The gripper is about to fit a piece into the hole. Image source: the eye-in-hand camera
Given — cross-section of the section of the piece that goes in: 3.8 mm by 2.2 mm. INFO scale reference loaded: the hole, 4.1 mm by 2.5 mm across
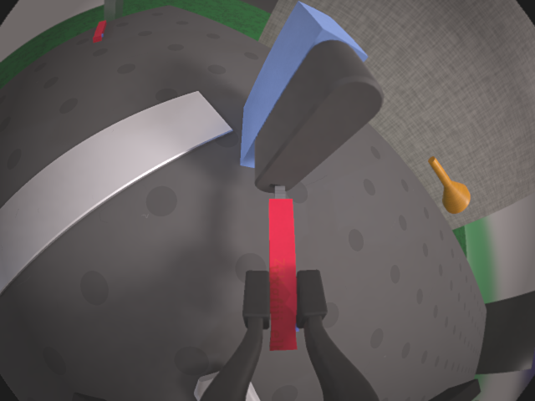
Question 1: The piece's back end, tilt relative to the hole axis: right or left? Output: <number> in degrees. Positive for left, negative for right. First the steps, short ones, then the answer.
Tip at [279, 187]
50 mm back along its center line: [282, 329]
If it were straight, that would be at [285, 327]
The difference has a component of 3.0 px left
At about 3.14 px/mm, that's 3.0 / 3.14 = 1.0 mm
Its back end leans asin(1.0 / 50) = 1° that way, so its tip points right
=> 1
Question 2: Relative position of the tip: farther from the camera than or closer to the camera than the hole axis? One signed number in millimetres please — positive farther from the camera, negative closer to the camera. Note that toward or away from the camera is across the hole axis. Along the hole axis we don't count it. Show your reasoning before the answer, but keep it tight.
Tip at [279, 187], hole at [274, 186]
Gap along the axis ≈ 0.2 mm
Pushed straight in, it lands at [279, 186]
Its miss has a component of 1.1 px farther from the camera
Scale that way ≈ 1.2 px/mm
Offset = 1.1 / 1.2 = 0.9 mm
=> 0.9
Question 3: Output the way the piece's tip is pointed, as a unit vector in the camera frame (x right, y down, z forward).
[0.00, -0.91, 0.42]
